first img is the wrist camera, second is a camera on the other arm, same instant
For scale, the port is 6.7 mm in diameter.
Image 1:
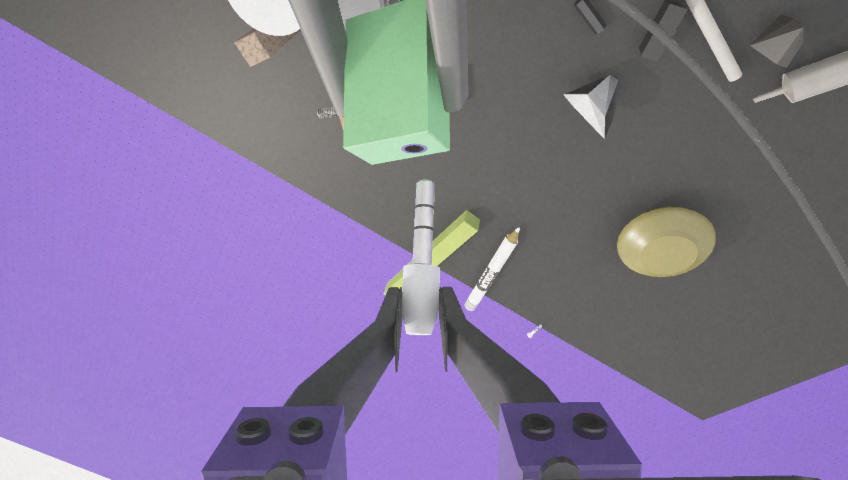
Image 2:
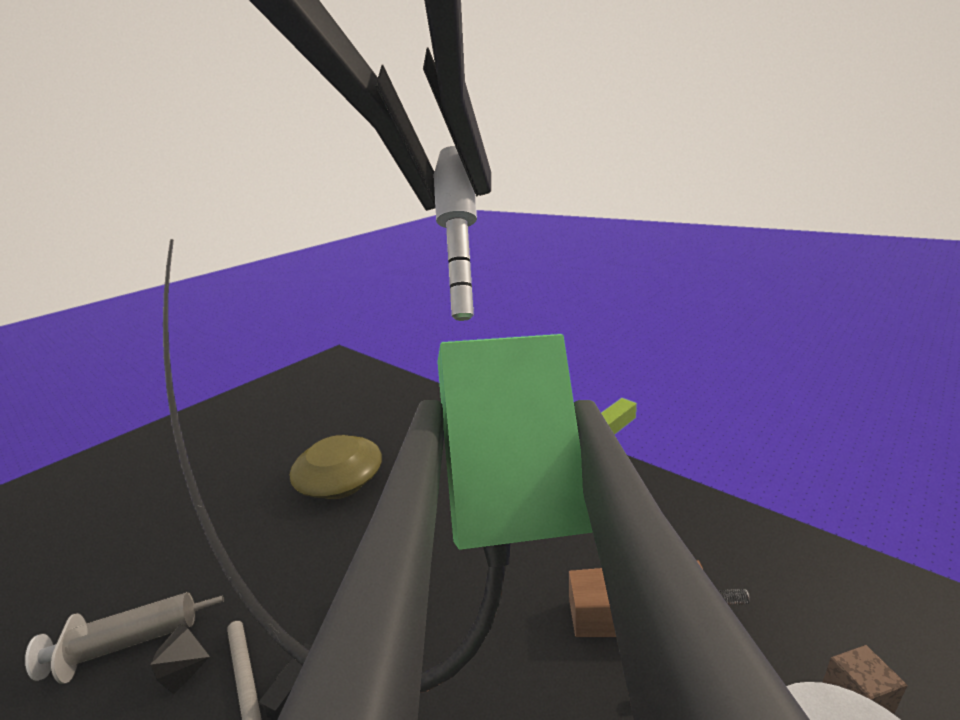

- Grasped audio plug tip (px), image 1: (425, 181)
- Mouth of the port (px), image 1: (414, 148)
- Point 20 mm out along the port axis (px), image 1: (414, 205)
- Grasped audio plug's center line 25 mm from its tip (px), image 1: (422, 252)
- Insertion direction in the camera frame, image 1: [-0.01, -0.98, 0.19]
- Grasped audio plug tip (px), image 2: (462, 318)
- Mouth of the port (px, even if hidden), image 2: (475, 350)
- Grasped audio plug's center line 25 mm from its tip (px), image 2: (457, 236)
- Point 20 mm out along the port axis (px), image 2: (468, 281)
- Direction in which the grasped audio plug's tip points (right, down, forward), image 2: [0.07, 0.98, -0.16]
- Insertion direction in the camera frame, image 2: [0.11, 0.97, -0.23]
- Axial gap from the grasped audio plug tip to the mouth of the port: 10.7 mm
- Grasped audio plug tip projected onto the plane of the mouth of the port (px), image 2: (466, 355)
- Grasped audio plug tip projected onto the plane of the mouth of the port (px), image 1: (425, 152)
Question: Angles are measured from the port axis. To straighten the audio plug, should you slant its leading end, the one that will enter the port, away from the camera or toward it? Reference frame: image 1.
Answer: toward
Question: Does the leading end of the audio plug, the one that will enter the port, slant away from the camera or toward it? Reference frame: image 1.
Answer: away
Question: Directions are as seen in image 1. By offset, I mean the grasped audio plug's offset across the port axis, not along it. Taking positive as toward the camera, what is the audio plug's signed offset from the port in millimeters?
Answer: -3.3 mm
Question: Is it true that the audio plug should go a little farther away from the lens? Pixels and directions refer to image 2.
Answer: No
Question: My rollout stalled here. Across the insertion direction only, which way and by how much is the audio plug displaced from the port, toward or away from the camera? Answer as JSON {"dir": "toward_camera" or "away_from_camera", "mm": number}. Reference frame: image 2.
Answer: {"dir": "away_from_camera", "mm": 4.3}
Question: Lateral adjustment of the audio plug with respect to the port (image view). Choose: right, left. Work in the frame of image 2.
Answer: Right
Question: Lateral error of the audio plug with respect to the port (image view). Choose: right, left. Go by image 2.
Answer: Left
